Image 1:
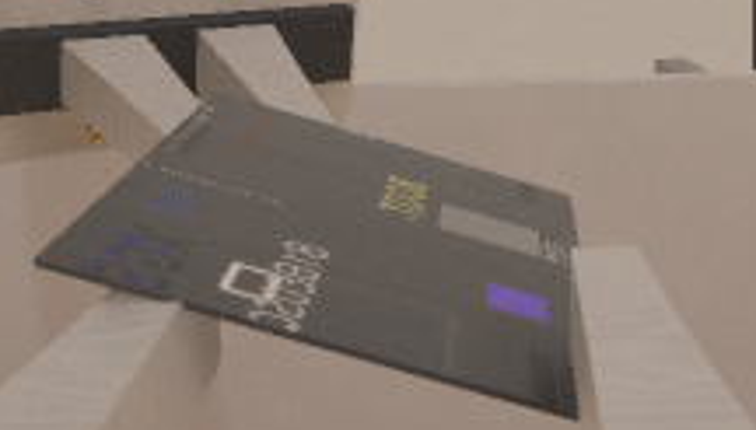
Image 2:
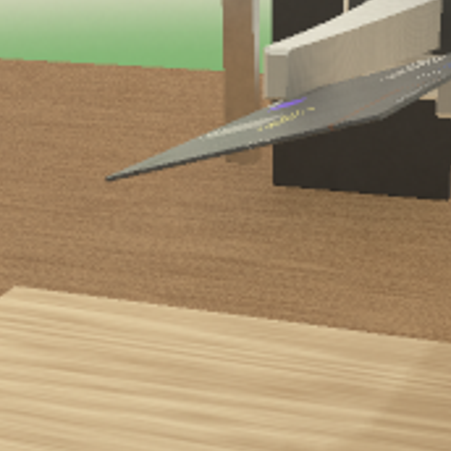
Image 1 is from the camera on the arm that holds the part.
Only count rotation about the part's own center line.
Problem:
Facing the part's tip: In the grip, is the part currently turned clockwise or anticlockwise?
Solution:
Anticlockwise

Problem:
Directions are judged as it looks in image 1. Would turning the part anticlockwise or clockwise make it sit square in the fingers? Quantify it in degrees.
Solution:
Anticlockwise, 17.7°

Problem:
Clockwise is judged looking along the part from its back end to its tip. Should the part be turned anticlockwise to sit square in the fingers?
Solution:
Yes
